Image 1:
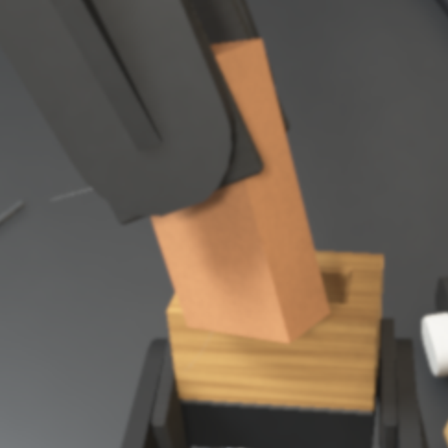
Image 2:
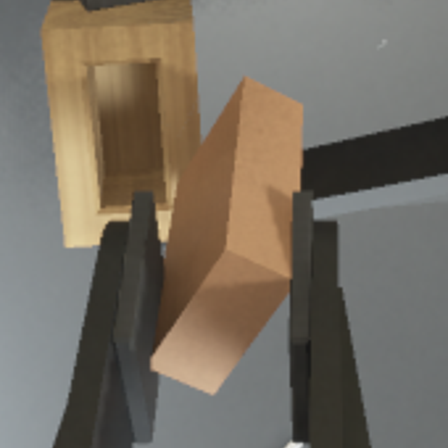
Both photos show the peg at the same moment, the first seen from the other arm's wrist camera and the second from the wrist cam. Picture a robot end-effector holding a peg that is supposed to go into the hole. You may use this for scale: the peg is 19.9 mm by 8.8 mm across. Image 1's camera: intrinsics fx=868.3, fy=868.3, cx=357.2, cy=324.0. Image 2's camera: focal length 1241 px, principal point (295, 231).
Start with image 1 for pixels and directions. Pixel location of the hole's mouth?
(281, 281)
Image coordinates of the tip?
(257, 319)
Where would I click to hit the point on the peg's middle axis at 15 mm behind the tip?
(227, 220)
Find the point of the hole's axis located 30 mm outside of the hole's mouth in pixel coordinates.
(273, 94)
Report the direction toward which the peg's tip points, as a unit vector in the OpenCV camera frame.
[0.21, 0.88, 0.43]
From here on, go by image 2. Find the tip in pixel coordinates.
(238, 145)
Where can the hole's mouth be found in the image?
(127, 138)
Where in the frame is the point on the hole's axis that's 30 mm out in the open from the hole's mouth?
(122, 223)
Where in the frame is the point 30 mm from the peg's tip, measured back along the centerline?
(223, 286)
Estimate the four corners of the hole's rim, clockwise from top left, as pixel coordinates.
(85, 67), (156, 63), (167, 205), (100, 209)
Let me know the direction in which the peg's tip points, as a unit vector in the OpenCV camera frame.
[0.02, -0.60, 0.80]
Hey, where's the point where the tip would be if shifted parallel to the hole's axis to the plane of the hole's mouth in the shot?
(237, 138)
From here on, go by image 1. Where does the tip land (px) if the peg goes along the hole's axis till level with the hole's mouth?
(258, 336)
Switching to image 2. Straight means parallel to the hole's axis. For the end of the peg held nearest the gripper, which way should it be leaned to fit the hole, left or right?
right
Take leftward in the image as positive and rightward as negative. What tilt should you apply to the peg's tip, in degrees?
7.3°
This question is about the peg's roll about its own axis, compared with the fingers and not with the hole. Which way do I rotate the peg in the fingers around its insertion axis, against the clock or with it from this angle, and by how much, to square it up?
Against the clock, 30.5°
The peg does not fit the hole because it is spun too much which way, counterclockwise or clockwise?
clockwise
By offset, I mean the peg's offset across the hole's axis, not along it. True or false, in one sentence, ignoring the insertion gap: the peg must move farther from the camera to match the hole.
False, it must not move farther from the camera.
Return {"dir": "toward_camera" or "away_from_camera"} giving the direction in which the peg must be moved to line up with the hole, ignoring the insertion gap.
{"dir": "toward_camera"}
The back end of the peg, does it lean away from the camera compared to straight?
Yes
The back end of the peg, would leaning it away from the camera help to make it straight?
No
